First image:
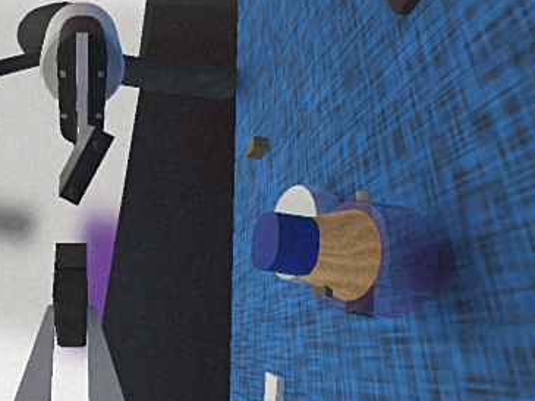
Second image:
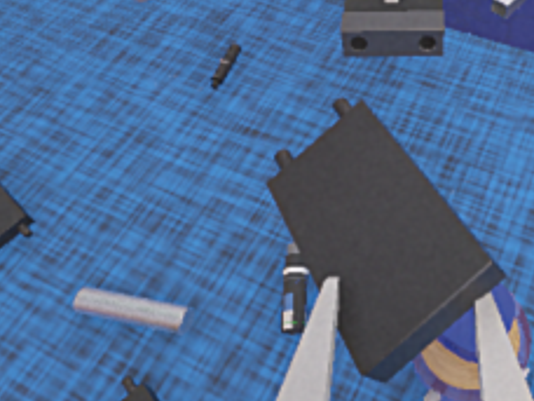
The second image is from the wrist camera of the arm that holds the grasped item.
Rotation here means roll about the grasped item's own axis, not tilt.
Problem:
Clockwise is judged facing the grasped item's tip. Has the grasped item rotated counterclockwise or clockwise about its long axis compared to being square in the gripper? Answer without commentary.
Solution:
Clockwise

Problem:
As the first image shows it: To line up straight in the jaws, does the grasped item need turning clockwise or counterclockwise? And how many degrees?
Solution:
29° counterclockwise

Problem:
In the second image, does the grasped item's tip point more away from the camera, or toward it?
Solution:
Away

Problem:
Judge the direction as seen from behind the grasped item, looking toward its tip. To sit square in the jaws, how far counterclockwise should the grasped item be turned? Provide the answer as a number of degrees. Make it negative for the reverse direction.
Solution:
-29
